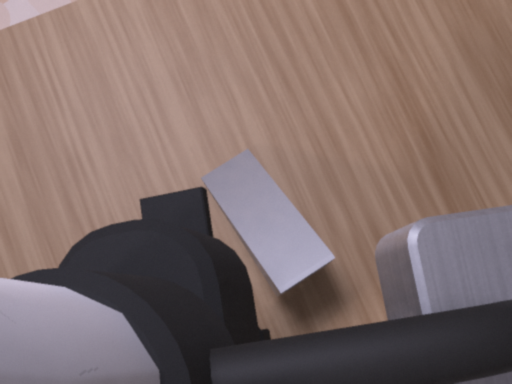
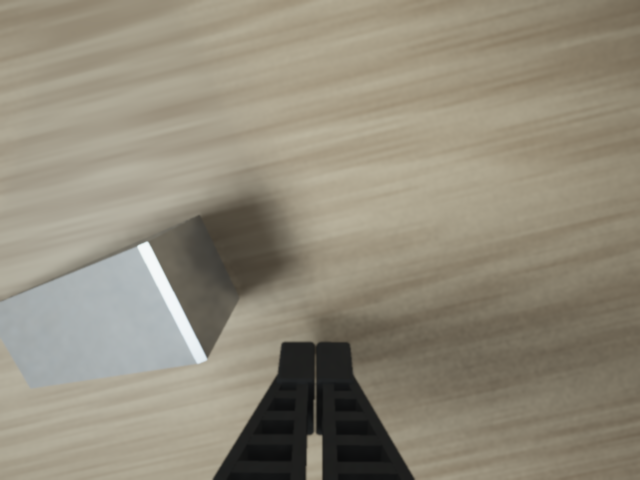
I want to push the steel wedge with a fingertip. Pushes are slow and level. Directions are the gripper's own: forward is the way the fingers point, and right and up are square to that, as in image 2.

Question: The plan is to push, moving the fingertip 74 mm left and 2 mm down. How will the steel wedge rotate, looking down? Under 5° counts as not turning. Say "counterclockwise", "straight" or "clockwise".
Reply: clockwise

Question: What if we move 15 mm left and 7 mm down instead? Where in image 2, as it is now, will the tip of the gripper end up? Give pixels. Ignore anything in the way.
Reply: [254, 388]
